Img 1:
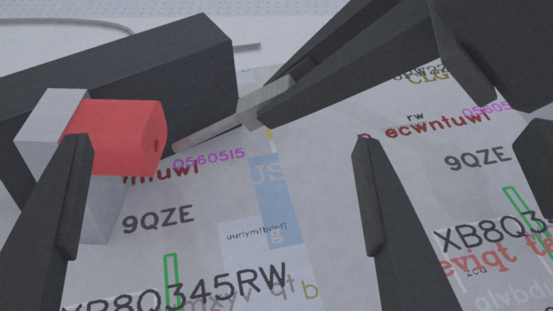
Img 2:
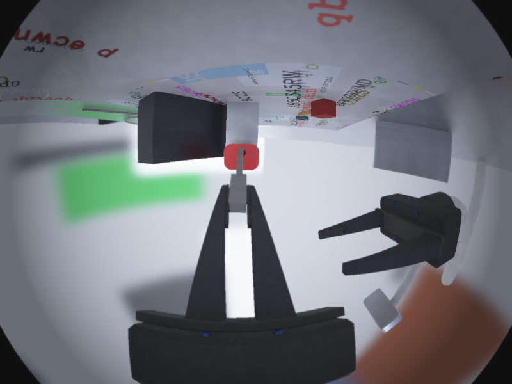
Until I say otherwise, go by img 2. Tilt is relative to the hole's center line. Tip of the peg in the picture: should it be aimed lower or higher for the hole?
lower
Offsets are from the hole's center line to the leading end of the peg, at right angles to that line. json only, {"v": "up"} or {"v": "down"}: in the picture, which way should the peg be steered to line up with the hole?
{"v": "down"}
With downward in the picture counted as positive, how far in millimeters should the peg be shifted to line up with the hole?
+3.3 mm
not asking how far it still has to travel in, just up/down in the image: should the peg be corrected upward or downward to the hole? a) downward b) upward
a
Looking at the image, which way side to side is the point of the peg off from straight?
Right
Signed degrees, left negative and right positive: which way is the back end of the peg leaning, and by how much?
-2°
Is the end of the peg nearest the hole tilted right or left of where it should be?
right
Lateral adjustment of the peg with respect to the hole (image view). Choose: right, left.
Right
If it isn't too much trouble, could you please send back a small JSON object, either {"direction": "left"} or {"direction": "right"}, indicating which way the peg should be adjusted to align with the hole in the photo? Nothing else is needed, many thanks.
{"direction": "right"}
